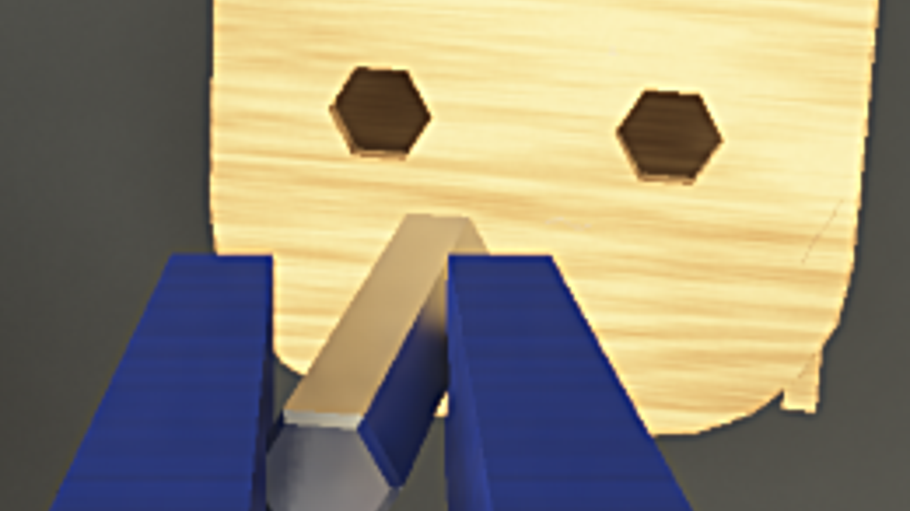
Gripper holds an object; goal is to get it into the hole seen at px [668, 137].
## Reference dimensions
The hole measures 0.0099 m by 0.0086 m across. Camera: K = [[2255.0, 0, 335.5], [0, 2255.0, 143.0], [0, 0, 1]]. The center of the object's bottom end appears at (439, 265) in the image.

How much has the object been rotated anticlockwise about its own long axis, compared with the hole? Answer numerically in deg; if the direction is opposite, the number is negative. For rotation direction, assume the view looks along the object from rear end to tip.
1.9
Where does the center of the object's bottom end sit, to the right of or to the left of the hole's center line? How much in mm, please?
Left, 13.6 mm
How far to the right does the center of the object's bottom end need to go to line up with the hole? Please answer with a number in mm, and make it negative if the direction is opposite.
13.6
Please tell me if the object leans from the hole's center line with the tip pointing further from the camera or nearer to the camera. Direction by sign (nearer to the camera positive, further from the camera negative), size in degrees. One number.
0.0
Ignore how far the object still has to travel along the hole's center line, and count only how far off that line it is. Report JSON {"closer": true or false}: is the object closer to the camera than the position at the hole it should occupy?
{"closer": false}
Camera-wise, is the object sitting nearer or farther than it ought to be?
farther
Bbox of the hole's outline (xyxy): [616, 89, 721, 184]
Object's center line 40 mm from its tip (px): (330, 466)
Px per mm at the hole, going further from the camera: 10.8
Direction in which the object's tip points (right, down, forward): [0.20, -0.25, 0.95]
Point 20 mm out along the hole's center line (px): (652, 197)
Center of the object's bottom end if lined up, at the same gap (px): (636, 258)
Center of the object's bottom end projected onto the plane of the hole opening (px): (503, 145)
